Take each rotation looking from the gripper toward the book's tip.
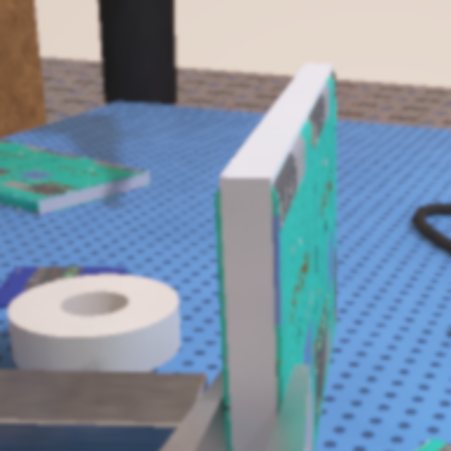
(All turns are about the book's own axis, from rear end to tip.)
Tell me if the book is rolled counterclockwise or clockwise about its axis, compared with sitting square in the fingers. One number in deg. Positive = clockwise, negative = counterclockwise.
+4
